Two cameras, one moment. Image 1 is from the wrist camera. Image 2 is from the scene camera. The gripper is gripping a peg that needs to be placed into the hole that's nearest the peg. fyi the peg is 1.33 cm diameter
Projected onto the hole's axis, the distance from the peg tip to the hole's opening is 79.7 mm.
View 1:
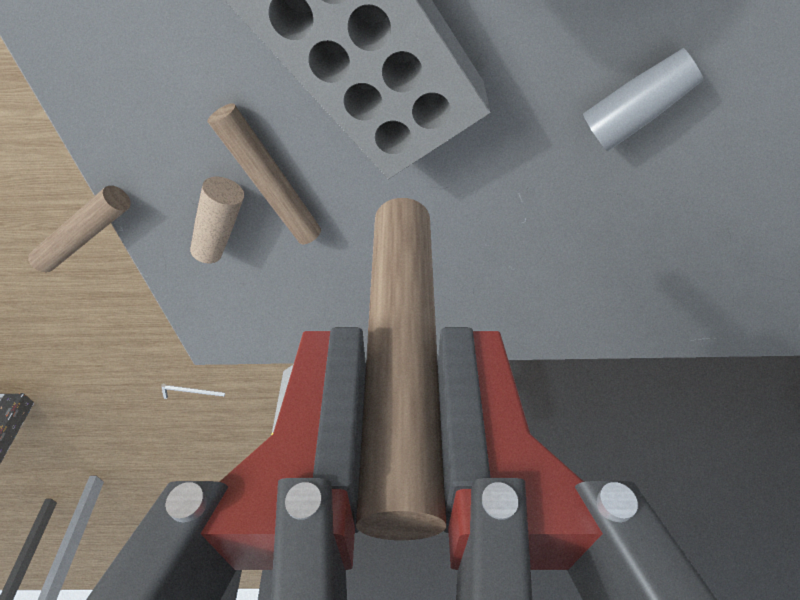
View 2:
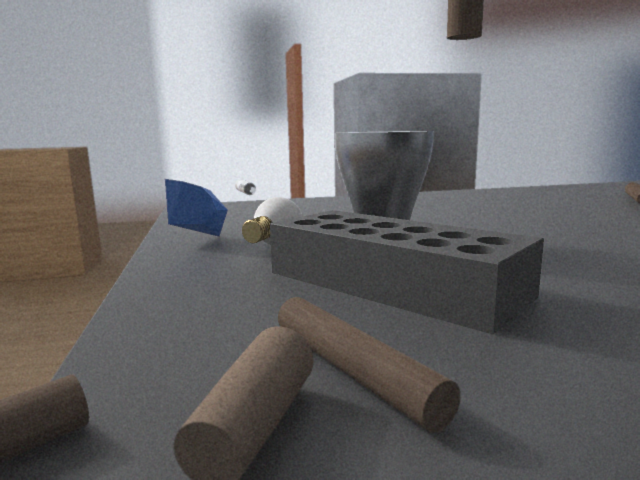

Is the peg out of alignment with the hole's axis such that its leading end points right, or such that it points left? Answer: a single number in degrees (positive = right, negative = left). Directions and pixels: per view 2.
0
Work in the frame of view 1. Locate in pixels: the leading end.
(402, 220)
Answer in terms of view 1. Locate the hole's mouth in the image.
(402, 72)
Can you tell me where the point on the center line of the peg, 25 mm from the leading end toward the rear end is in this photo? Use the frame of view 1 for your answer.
(402, 297)
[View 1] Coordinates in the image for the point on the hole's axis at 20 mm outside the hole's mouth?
(402, 100)
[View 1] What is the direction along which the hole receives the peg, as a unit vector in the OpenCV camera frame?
[0.00, -0.75, 0.66]
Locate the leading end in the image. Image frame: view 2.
(464, 37)
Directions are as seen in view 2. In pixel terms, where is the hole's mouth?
(454, 234)
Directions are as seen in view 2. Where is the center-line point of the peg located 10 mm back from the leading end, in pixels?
(465, 9)
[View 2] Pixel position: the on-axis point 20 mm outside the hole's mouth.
(456, 188)
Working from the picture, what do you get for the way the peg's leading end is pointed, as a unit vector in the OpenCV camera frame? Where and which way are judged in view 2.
[0.02, 0.97, 0.23]
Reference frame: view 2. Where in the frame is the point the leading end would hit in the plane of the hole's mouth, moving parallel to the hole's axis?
(454, 234)
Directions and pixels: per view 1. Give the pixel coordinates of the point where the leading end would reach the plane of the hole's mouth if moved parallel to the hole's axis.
(402, 73)
